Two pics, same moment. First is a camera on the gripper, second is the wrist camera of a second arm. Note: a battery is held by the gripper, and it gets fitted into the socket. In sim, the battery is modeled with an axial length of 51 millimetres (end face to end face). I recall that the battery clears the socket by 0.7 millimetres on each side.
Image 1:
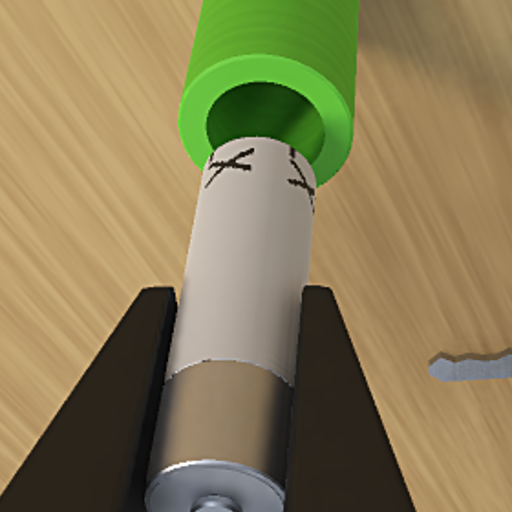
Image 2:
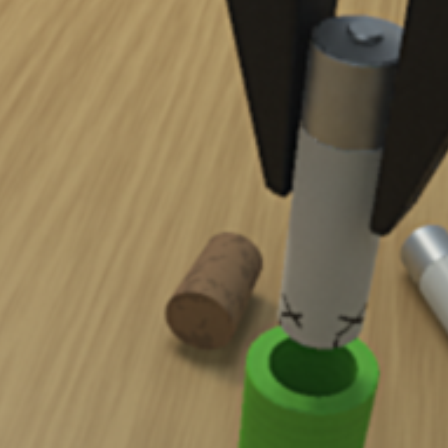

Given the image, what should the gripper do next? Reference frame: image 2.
It's lined up and straight, so push it straight in.
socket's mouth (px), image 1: [265, 132]
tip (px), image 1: [259, 180]
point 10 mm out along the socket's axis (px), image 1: [259, 179]
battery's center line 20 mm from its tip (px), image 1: [245, 291]
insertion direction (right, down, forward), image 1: [0.00, -0.73, 0.68]
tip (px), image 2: [320, 320]
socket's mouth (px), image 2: [313, 364]
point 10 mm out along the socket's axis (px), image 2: [320, 321]
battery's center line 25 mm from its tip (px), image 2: [339, 195]
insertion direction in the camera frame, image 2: [-0.07, 0.69, 0.72]
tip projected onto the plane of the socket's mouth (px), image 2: [313, 365]
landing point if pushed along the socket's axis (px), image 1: [266, 132]

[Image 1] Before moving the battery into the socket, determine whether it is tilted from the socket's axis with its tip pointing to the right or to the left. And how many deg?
0.0°

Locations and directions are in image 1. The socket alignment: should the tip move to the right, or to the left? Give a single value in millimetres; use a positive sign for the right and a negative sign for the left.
0
